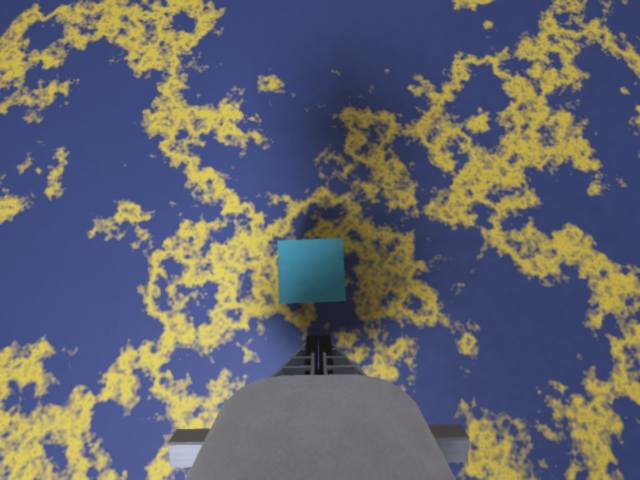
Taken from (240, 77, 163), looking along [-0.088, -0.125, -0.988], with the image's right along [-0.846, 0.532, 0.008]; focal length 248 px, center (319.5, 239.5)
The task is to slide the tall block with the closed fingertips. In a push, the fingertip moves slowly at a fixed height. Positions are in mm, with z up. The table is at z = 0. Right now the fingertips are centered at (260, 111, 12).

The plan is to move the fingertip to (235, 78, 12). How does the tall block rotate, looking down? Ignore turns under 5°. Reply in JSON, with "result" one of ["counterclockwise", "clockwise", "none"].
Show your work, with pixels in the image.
The push goes from (318, 348) to (325, 275).
In the image, it goes mostly up.
The center of mass is at (312, 272).
The push's line passes right of the center of mass.
Pushing up, right of the center of mass, turns it counterclockwise.
Answer: {"result": "counterclockwise"}

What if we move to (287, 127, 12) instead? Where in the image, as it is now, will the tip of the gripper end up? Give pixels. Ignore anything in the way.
(293, 400)
